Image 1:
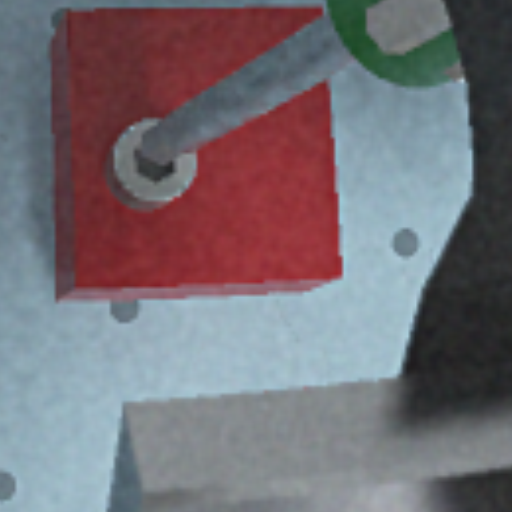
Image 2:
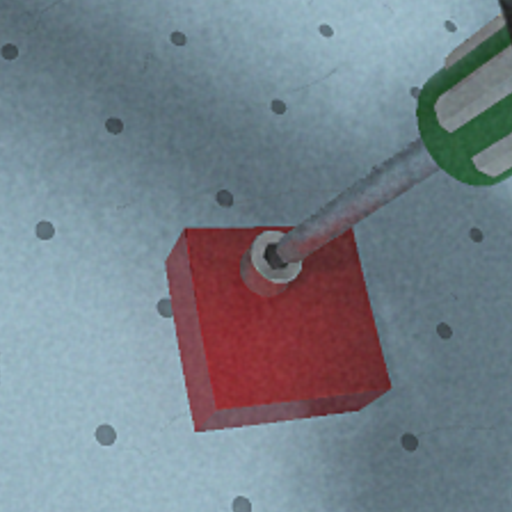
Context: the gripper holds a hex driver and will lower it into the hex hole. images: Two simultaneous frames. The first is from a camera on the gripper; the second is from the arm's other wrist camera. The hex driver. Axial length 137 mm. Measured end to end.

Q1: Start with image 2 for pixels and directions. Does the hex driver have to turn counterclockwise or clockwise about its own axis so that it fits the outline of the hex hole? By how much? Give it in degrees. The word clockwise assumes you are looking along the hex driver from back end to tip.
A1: 2 deg clockwise
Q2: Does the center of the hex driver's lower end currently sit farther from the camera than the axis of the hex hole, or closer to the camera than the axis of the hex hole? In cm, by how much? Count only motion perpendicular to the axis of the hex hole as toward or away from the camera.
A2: 0.13 cm farther
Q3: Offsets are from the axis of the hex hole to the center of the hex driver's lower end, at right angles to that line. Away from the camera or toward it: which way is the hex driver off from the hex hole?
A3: away
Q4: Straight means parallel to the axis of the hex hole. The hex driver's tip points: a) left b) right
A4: a
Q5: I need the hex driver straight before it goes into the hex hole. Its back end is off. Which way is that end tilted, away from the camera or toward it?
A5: Toward the camera.
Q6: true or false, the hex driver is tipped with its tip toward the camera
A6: false
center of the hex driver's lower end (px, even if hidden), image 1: (159, 144)
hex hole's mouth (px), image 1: (156, 159)
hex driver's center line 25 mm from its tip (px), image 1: (222, 108)
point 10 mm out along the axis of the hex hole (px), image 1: (169, 146)
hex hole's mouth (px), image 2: (277, 255)
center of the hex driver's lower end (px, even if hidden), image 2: (288, 250)
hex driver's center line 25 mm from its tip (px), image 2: (332, 219)
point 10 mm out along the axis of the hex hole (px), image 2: (292, 237)
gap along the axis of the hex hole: 0.26 cm
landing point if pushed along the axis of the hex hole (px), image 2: (284, 255)
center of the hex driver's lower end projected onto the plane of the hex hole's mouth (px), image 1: (155, 147)
